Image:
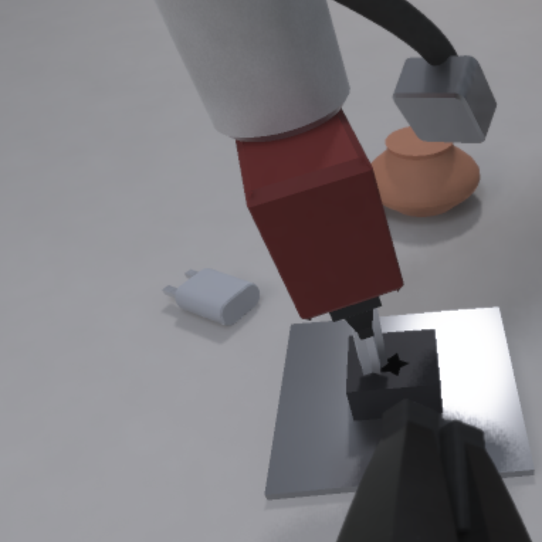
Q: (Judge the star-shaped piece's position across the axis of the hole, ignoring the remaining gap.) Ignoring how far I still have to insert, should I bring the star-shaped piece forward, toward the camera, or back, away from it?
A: I should bring it back.
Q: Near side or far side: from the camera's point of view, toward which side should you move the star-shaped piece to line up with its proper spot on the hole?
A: Far side
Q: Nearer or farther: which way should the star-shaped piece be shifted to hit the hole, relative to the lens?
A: Farther
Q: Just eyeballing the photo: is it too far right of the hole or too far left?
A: It's too far left.
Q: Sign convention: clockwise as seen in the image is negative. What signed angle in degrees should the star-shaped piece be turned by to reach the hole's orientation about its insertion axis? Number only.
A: -13
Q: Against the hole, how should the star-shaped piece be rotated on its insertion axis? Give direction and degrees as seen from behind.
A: Clockwise 13°
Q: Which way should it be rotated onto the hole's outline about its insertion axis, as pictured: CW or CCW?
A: CW
